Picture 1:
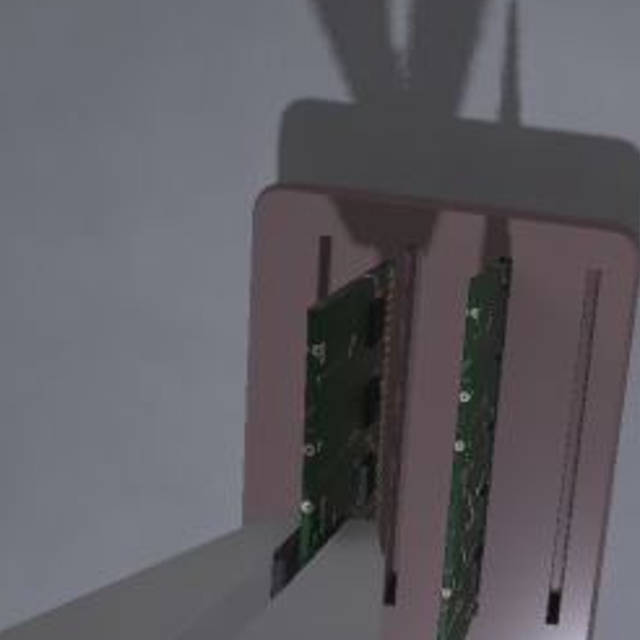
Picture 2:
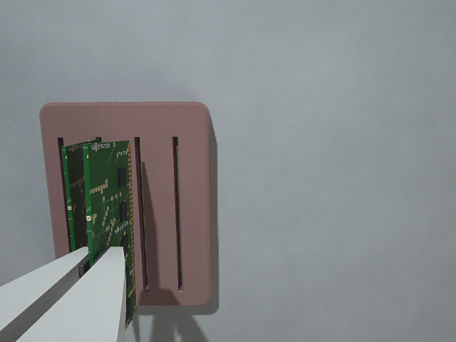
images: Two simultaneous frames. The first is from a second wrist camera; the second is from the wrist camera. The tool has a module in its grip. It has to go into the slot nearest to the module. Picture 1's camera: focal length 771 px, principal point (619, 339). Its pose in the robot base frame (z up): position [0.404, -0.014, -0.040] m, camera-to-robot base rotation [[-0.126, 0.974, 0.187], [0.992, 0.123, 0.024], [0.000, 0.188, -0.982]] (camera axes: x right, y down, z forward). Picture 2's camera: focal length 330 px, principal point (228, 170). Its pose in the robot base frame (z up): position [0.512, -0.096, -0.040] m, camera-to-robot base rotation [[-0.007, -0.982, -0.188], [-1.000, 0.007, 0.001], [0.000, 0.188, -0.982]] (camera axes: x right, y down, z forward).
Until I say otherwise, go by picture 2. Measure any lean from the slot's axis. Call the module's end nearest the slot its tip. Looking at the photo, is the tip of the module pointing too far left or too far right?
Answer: It's pointing too far right.
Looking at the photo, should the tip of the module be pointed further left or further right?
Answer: It should be pointed further left.
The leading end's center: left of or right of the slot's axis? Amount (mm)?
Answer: 0.0 mm
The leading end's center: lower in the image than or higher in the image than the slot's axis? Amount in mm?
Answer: 0.4 mm higher
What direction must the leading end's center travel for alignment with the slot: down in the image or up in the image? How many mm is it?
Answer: 0.4 mm down
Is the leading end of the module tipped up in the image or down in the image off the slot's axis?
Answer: down
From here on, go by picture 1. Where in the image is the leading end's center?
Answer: (378, 462)
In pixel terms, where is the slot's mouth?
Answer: (402, 434)
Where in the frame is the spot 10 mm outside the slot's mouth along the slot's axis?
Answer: (387, 449)
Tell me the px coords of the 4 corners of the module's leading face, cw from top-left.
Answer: (385, 269), (394, 270), (372, 632), (364, 631)
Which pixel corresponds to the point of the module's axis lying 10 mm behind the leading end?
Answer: (363, 485)
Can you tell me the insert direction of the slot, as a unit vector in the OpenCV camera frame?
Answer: [0.00, -0.19, 0.98]
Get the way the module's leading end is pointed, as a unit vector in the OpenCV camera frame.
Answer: [-0.04, -0.26, 0.97]
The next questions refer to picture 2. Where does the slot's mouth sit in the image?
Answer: (141, 217)
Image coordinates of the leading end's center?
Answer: (132, 228)
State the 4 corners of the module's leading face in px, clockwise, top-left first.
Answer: (127, 144), (130, 144), (136, 308), (133, 308)
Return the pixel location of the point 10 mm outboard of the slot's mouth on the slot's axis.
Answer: (135, 224)
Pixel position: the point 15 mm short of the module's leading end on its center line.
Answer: (119, 239)
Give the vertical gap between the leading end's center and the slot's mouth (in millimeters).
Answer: 16.0
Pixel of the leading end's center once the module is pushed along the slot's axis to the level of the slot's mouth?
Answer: (141, 217)
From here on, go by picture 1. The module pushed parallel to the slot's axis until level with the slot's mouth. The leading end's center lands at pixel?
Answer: (402, 436)
